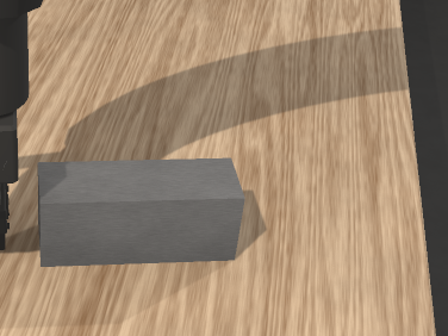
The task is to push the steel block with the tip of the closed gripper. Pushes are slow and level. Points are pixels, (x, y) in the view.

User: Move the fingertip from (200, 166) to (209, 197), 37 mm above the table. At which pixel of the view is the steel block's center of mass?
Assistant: (137, 211)

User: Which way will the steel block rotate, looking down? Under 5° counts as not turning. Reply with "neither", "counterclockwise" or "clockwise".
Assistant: clockwise
